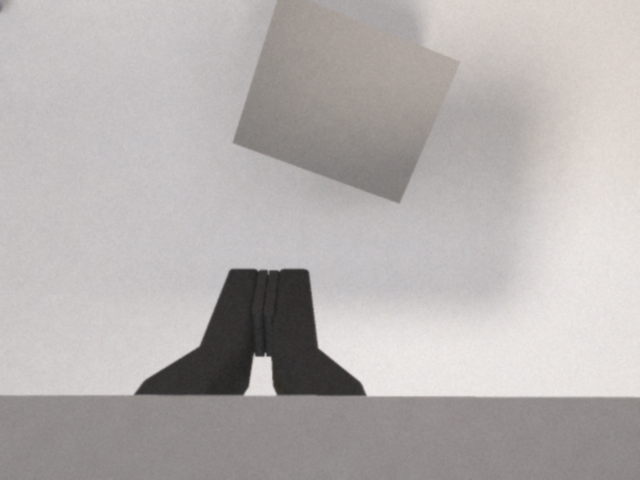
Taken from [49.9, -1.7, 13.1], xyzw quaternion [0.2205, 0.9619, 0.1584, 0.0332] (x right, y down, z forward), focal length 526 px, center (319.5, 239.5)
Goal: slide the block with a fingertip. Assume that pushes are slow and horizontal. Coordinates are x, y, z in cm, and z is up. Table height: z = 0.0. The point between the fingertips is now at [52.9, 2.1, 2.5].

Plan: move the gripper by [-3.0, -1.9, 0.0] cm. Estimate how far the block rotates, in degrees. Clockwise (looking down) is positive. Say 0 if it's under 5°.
-21
